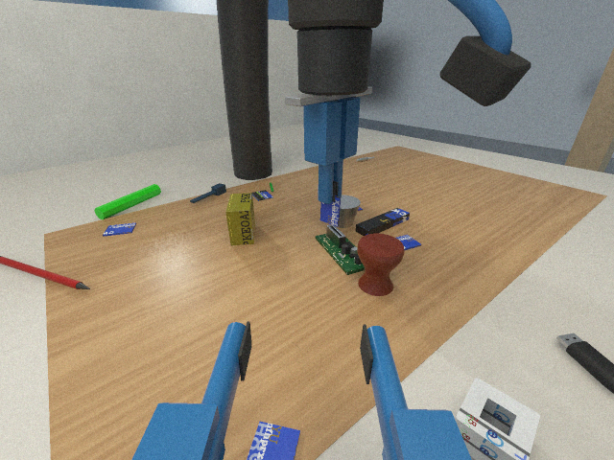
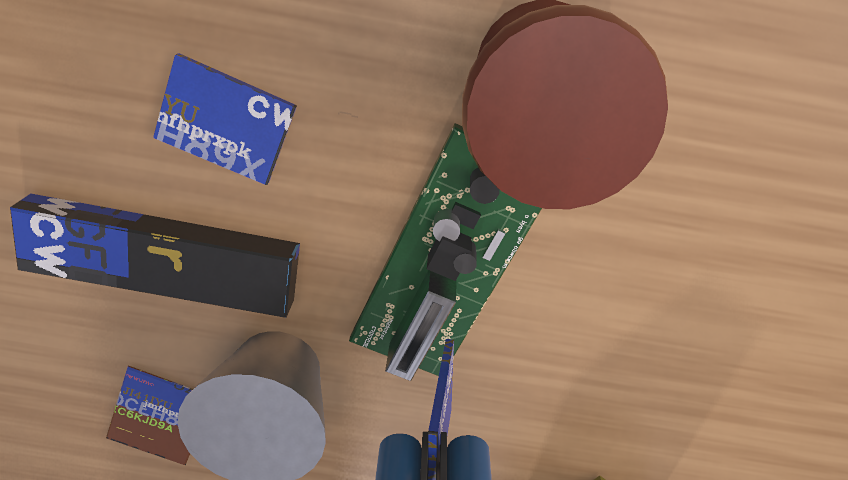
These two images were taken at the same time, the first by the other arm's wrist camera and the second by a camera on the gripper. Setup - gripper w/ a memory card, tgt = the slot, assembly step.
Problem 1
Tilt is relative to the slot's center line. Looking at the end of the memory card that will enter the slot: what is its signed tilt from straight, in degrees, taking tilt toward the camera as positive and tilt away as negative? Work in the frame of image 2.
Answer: 3°

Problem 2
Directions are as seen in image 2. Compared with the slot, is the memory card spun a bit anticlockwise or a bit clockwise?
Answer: anticlockwise

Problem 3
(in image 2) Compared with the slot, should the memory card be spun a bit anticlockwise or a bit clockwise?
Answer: clockwise

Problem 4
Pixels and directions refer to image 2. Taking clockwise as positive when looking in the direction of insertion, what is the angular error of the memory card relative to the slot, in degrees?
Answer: -24°

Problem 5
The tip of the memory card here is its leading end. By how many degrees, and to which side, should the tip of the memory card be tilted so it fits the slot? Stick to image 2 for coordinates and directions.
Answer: 5° to the left

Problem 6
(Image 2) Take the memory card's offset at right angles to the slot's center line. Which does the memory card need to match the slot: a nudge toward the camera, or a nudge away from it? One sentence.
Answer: It needs a nudge toward the camera.

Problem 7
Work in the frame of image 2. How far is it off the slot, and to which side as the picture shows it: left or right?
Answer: 9 mm to the right

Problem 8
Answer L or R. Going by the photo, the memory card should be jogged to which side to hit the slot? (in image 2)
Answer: L
